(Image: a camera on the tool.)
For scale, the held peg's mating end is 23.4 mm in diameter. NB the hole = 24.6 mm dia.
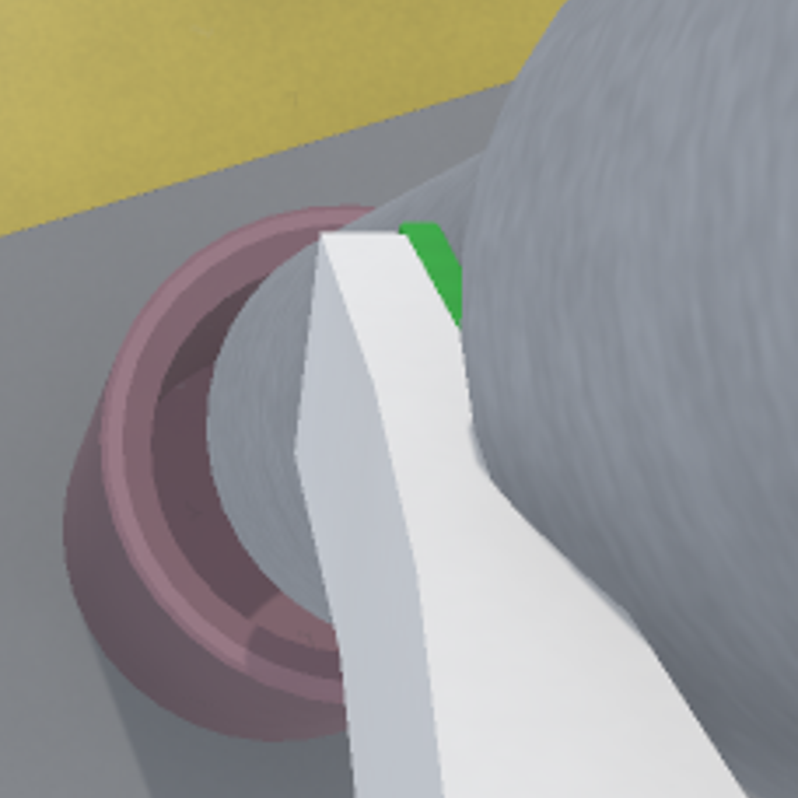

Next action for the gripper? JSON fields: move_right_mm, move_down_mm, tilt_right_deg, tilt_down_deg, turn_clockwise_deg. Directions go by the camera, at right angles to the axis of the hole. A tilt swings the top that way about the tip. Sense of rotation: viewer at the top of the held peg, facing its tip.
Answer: {"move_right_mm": -0.5, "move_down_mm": -1.9, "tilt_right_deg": -3, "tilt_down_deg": -7, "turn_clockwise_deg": 0}
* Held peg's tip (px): (422, 430)
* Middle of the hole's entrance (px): (356, 448)
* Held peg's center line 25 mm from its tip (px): (564, 404)
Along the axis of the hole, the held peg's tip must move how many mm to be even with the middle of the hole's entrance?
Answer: Unclear when looking along the axis: probably 11 to 29 mm. A look from the side would settle it.
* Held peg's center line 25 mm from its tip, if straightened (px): (526, 339)
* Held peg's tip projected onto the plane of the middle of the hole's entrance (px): (366, 479)
